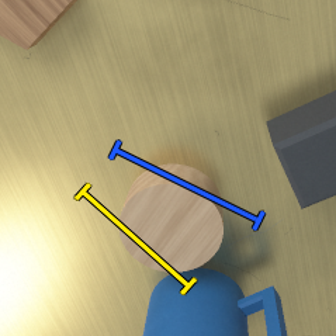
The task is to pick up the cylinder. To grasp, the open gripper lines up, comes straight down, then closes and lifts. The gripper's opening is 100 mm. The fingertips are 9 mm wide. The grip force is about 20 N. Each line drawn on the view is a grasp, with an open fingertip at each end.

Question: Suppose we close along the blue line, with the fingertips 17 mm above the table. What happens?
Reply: It slips out as the fingers close.
